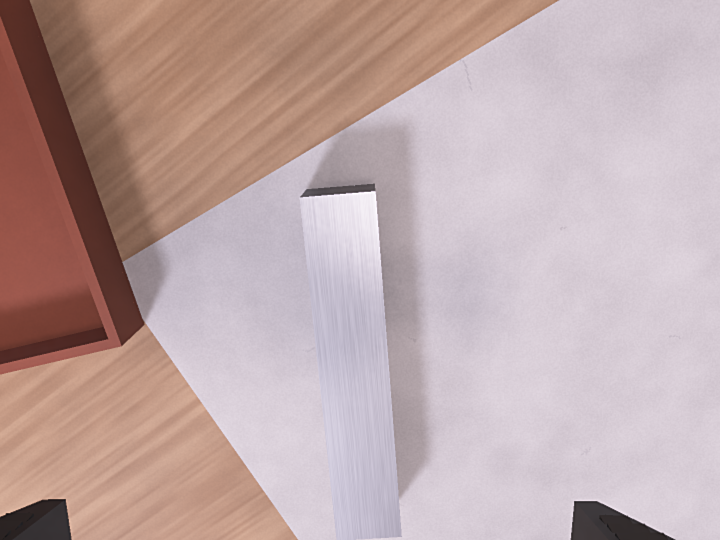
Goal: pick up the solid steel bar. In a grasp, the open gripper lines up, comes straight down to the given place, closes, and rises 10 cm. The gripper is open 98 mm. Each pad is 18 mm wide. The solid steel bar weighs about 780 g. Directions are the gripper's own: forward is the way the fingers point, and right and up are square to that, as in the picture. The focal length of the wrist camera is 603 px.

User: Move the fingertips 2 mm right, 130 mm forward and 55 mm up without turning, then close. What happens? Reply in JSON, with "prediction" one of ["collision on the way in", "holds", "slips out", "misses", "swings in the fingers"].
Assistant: {"prediction": "swings in the fingers"}

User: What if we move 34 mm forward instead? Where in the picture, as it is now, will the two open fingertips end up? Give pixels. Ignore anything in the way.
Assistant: (135, 445) and (525, 446)

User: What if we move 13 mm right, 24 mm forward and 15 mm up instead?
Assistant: (169, 411) and (600, 412)

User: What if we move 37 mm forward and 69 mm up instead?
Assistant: (110, 168) and (542, 166)
